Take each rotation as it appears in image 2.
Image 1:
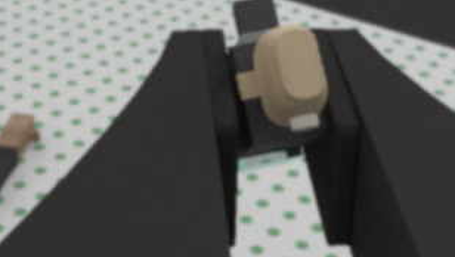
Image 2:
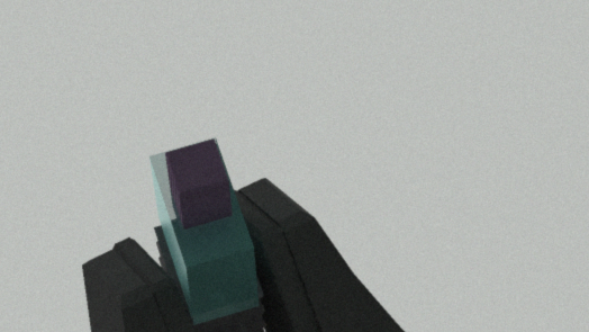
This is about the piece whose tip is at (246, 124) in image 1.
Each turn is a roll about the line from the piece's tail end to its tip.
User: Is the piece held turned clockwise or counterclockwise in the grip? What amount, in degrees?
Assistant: Clockwise, 10°

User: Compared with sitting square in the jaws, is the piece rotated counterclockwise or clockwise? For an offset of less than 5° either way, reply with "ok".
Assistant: Clockwise

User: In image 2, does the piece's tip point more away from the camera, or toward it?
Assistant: Toward
